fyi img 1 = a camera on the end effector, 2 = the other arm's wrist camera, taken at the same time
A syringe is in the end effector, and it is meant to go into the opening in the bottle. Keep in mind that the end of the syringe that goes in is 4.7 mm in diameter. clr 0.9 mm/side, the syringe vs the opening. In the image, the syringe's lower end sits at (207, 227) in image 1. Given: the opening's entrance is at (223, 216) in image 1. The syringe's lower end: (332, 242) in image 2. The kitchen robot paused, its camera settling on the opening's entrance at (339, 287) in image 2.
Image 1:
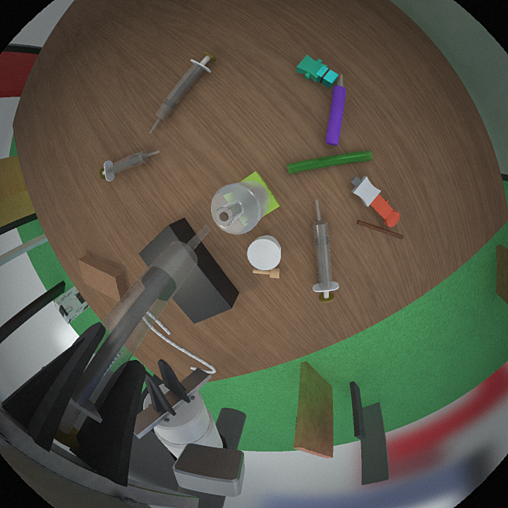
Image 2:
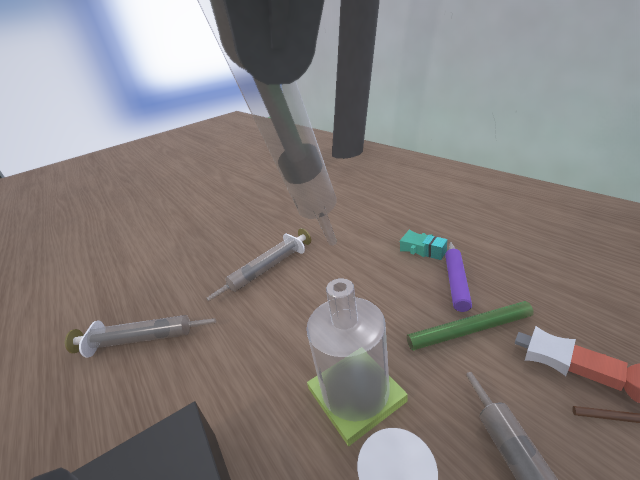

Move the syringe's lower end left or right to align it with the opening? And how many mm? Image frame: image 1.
Right, 0.1 mm

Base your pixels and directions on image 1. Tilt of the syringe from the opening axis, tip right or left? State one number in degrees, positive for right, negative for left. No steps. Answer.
+7

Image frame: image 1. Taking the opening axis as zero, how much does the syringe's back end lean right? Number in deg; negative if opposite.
-7

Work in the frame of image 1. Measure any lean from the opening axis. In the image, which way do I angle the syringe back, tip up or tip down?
Tip down

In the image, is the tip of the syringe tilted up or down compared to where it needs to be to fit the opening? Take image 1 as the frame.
up
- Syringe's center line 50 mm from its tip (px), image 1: (149, 295)
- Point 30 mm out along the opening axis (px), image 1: (204, 229)
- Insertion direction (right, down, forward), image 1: [0.20, -0.39, 0.90]
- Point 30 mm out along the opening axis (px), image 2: (331, 234)
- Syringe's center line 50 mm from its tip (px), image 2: (293, 147)
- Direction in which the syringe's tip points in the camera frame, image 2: [0.28, 0.62, 0.73]
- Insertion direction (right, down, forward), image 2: [0.15, 0.83, 0.54]
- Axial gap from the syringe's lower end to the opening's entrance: 26.0 mm
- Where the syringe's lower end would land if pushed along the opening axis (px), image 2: (339, 287)
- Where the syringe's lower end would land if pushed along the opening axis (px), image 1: (223, 217)

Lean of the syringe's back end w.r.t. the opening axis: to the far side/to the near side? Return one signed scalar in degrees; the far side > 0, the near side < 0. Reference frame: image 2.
-15
